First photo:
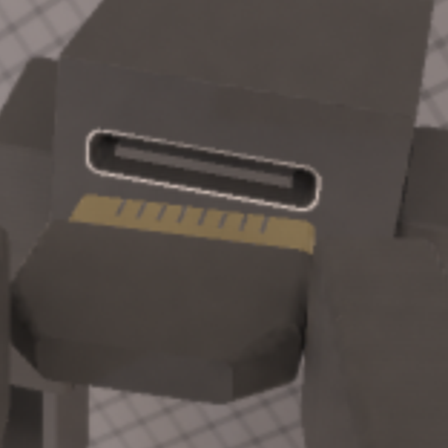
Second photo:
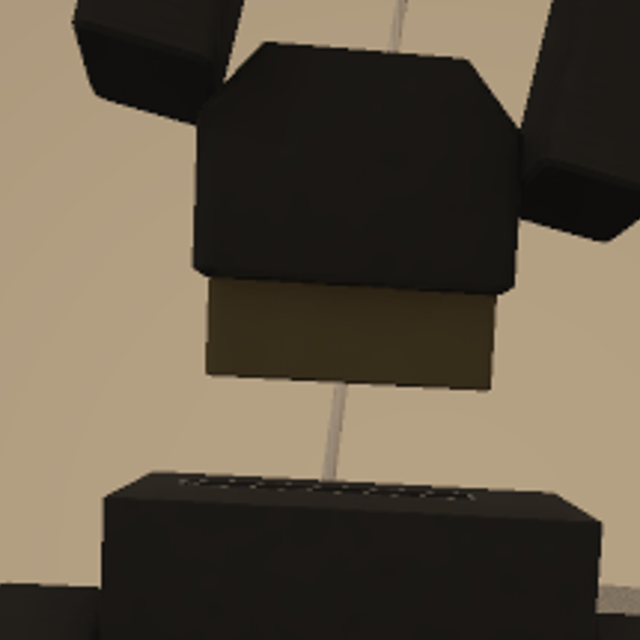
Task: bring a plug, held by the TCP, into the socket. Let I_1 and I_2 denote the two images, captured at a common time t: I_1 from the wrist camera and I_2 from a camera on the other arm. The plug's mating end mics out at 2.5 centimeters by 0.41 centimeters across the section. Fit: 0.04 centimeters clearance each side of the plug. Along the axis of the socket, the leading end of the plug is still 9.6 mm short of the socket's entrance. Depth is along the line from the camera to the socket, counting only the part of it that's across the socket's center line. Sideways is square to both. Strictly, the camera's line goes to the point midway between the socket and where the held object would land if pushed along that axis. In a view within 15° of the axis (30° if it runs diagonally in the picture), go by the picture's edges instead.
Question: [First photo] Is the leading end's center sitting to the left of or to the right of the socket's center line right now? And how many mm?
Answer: 1.8 mm right

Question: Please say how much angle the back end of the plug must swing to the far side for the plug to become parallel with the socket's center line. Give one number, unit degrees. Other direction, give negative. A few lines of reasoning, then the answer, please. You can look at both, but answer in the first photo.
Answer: Leading end at [195, 224]
20 mm back along its center line: [153, 324]
If it were straight, that would be at [153, 324]
The difference has a component of 0.0 px to the far side
At about 9.0 px/mm, that's 0.0 / 9.0 = 0.0 mm
Its back end leans asin(0.0 / 20) = 0° that way
Answer: 0

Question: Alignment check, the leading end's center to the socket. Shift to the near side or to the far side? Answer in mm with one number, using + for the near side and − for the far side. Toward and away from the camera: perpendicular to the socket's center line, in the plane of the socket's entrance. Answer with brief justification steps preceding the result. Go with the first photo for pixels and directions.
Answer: The first photo: leading end at [195, 224], socket at [201, 169]
The second photo: leading end at [349, 383], socket at [327, 489]
Let g be the gap along the axis, d the offset away from the first photo's camera, and s the offset to the right in the first photo
s ≈ 1.8 mm
In the first photo it looks 5.4 mm out along the axis: 0.47 g + 0.88 d - 0.01 s = 5.4
In the second photo it looks 9.4 mm out along the axis: 1.0 g - 0.08 d - 0.02 s = 9.4
Solving: g = 9.5 mm, d = 1.1 mm
Answer: 1.1

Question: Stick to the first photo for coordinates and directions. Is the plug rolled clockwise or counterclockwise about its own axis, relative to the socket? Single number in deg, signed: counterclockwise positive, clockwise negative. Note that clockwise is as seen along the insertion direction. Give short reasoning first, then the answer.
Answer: Across its leading end, its midline runs from [80, 210] to [314, 238]
Matched to the socket, that would run from [80, 202] to [313, 246]
So it's rolled about 4° counterclockwise
Answer: 4
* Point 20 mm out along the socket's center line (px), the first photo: [162, 257]
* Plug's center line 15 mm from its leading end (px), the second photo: [357, 209]
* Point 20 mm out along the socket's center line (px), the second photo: [338, 263]
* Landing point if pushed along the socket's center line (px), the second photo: [343, 491]
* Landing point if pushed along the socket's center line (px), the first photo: [212, 184]
